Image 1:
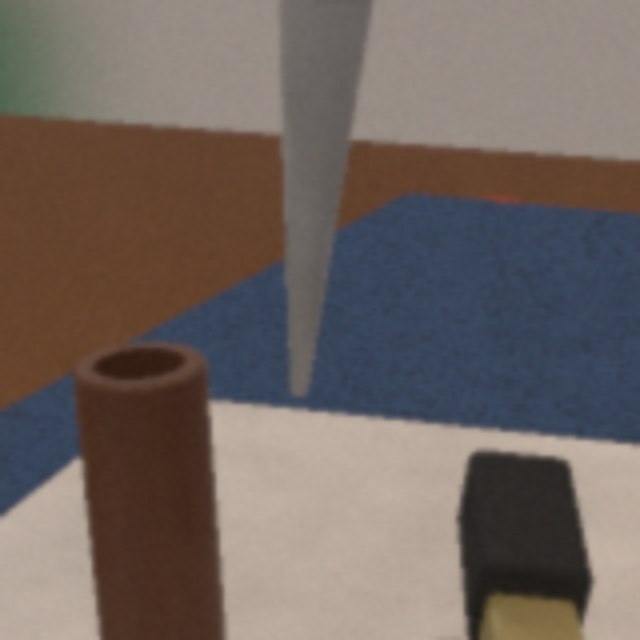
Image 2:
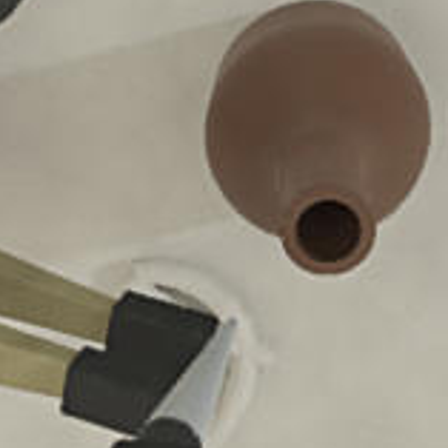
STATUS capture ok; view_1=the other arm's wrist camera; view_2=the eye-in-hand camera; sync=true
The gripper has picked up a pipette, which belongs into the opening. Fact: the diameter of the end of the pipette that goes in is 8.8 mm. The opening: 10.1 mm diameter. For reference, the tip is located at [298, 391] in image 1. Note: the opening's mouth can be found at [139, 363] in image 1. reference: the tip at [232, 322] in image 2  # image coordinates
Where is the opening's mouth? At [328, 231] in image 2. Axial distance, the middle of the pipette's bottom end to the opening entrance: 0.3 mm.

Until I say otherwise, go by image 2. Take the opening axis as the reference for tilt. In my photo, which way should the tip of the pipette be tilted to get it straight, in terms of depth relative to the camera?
Away from the camera
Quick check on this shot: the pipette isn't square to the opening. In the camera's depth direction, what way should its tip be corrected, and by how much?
Away from the camera, 4°
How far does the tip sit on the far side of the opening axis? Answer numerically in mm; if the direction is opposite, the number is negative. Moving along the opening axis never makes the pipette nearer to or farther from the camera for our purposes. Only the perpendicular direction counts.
14.6
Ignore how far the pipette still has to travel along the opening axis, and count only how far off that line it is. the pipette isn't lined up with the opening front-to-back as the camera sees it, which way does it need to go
forward, toward the camera
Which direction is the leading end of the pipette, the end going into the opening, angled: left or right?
right
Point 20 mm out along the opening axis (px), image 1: [123, 182]
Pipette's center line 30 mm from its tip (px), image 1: [318, 109]
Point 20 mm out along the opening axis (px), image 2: [332, 269]
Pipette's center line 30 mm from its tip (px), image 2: [190, 406]
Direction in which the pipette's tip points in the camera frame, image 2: [0.33, -0.40, 0.86]
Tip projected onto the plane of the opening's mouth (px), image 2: [232, 321]
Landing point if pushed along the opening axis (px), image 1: [299, 394]
